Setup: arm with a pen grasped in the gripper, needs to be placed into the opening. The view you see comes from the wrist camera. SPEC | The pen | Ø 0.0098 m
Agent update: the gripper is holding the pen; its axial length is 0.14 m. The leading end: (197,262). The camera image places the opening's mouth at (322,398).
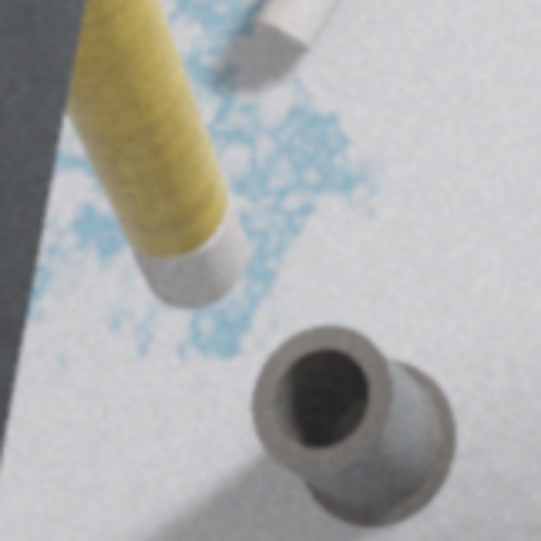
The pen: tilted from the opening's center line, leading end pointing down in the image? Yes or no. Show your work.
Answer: Leading end at (197,262)
50 mm back along its center line: (98,23)
If it were straight, that would be at (22,115)
The difference has a component of 95.0 px up in the image
At about 12.91 px/mm, that's 95.0 / 12.91 = 7.4 mm
Its rear end leans asin(7.4 / 50) = 9° that way, so its leading end points down in the image
Answer: yes

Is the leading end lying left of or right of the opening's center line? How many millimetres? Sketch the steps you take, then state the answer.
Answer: Leading end at (197,262), opening at (322,398)
Gap along the axis ≈ 71.2 mm
Pushed straight in, it lands at (351,392)
Its miss has a component of 28.9 px right
Scale that way ≈ 8.04 px/mm
Offset = 28.9 / 8.04 = 3.6 mm
Answer: right, 3.6 mm

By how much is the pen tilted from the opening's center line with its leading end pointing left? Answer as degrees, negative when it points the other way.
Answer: +5

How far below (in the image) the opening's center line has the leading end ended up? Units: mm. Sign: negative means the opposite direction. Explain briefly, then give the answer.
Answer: Leading end at (197,262), opening at (322,398)
Gap along the axis ≈ 71.2 mm
Pushed straight in, it lands at (351,392)
Its miss has a component of 5.8 px up in the image
Scale that way ≈ 8.58 px/mm
Offset = 5.8 / 8.58 = 0.7 mm
Answer: -0.7
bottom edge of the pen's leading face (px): (191,303)
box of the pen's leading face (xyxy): [155, 223, 239, 302]
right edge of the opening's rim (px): (369,397)
